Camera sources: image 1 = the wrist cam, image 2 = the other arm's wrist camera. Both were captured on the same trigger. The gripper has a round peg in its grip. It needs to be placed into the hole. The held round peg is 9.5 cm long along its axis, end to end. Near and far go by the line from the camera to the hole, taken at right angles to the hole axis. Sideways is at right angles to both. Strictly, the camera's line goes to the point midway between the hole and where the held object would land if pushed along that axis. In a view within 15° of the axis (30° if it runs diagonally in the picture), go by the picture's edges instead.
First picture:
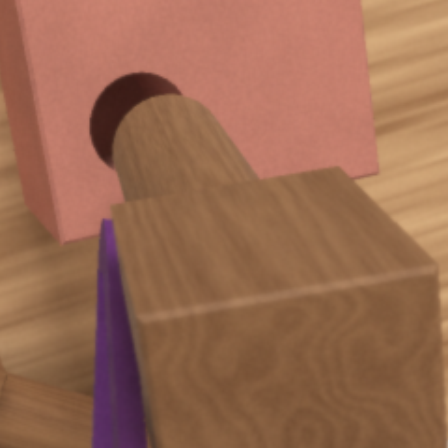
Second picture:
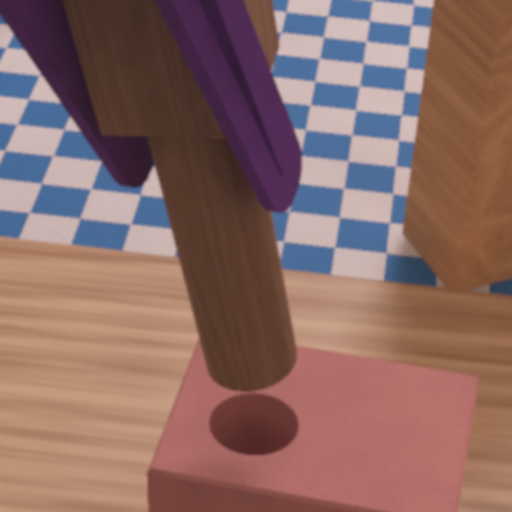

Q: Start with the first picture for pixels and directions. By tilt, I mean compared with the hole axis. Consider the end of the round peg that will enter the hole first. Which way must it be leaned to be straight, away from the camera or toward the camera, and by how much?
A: Toward the camera, 5°
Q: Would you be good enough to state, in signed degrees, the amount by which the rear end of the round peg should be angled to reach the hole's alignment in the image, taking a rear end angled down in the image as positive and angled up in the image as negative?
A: -10°
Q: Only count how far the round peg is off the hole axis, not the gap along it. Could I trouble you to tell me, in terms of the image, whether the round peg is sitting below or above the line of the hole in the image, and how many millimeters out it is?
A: Below, 1.6 mm
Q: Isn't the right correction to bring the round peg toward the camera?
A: Yes
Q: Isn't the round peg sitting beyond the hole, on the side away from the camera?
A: Yes
